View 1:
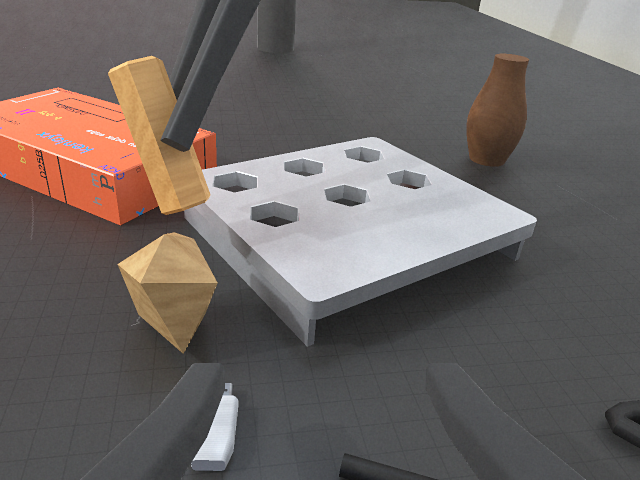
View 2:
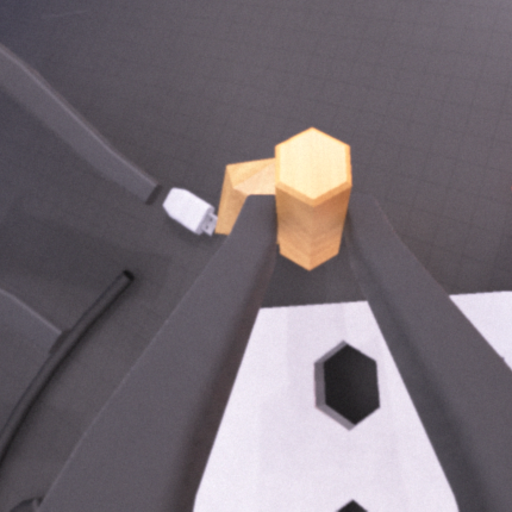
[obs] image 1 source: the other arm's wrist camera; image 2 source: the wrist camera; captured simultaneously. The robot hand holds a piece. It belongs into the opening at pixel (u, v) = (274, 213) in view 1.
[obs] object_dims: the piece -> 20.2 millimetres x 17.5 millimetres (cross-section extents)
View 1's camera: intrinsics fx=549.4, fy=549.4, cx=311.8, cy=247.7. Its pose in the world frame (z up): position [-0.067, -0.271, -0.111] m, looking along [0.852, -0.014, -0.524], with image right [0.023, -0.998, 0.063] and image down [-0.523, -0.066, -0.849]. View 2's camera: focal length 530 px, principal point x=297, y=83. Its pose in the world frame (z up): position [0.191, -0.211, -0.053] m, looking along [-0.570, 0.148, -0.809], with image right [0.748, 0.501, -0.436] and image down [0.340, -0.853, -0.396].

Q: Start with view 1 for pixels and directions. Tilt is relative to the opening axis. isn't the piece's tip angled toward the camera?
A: yes

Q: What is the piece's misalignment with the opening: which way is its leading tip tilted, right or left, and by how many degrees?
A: Right, 18 degrees

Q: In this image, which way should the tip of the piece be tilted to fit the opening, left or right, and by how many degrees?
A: Left, 18 degrees

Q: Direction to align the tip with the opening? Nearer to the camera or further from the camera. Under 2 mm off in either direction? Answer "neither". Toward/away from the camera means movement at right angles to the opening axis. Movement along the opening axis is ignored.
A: Further

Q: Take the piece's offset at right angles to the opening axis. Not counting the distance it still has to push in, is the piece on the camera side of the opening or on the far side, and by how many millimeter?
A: On the camera side, 21.7 mm.

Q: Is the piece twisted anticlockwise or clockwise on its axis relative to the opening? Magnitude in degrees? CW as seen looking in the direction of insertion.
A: 0°
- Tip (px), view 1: x=187, y=206
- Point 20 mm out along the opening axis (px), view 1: x=276, y=170
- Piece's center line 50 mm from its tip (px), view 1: x=138, y=73
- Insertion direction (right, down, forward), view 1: [-0.06, 0.85, 0.52]
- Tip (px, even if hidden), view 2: x=308, y=238
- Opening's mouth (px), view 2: x=345, y=384
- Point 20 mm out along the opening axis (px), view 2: x=318, y=388
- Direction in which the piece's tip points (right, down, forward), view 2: [0.00, 0.57, 0.82]
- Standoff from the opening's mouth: 14.5 mm
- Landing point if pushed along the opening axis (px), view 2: x=326, y=245
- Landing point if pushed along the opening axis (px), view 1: x=189, y=240

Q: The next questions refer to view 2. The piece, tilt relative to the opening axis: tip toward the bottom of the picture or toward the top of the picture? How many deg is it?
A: Down, 12°

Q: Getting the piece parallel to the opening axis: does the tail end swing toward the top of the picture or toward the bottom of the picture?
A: Down

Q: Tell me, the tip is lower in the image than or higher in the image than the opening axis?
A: Higher

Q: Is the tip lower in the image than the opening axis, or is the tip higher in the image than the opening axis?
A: Higher
